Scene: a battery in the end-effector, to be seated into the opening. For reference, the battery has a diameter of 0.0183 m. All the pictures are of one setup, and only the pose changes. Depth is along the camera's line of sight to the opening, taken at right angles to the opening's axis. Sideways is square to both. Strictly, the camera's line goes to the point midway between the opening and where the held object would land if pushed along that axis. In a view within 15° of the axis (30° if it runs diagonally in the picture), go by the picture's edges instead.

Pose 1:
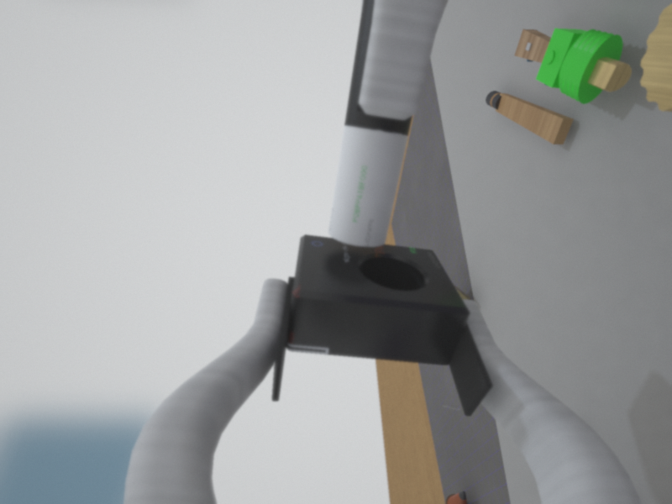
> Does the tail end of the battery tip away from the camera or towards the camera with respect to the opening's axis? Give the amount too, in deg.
away, 7 degrees
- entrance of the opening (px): (393, 270)
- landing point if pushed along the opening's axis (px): (353, 251)
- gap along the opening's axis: 5.2 mm

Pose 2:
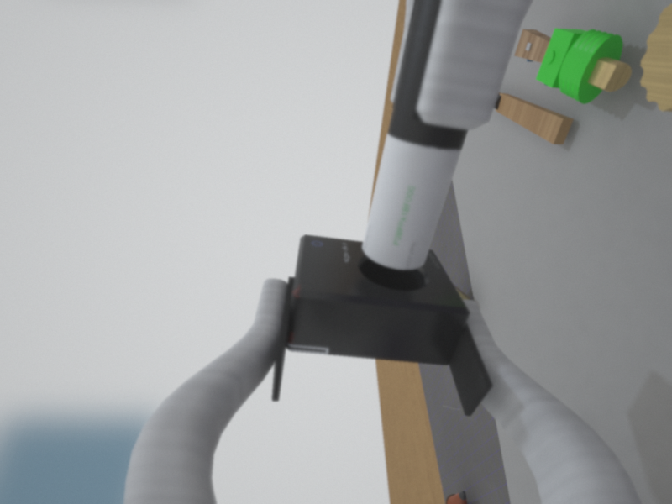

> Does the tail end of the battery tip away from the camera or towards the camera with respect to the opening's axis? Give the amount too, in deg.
towards, 1 degree
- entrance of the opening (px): (393, 270)
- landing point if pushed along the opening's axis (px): (388, 272)
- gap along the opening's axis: 6.3 mm

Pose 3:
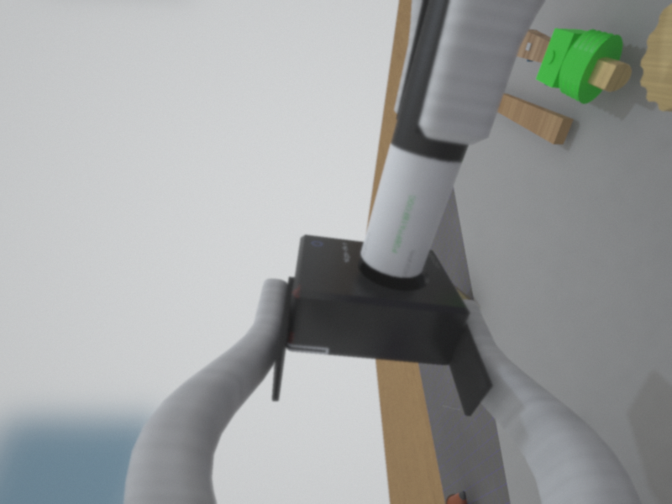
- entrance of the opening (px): (393, 270)
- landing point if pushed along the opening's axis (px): (388, 271)
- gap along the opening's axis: 3.6 mm

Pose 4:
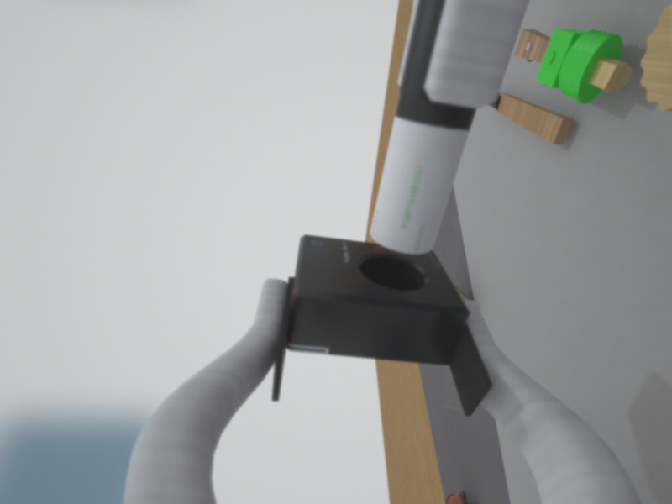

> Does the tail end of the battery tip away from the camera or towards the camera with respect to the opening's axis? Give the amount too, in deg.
0 degrees
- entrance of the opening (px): (393, 270)
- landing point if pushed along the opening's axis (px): (393, 270)
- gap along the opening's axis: 10.4 mm

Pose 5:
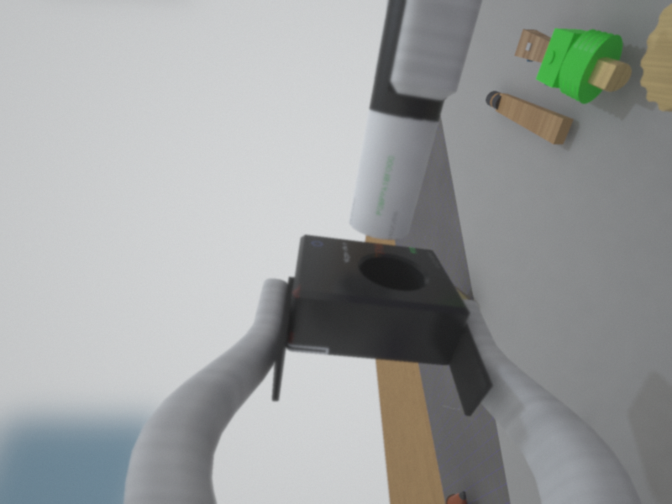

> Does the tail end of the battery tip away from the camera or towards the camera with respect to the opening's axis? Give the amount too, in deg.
0 degrees
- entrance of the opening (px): (393, 270)
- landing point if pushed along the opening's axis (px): (371, 257)
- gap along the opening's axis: 10.6 mm

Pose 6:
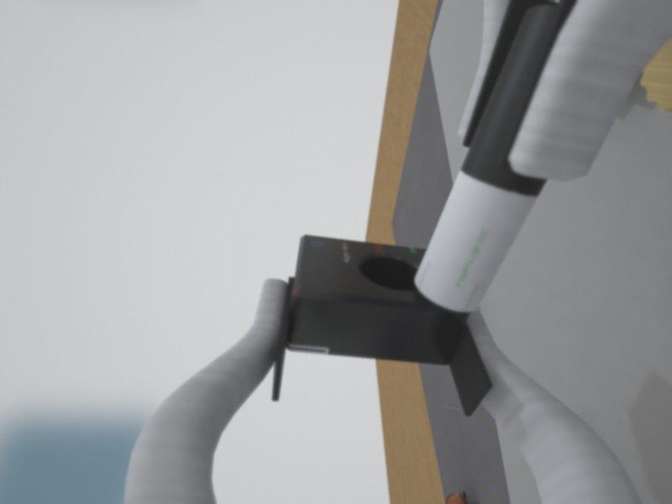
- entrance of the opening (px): (393, 270)
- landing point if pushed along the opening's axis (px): (445, 294)
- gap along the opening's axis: 0.9 mm
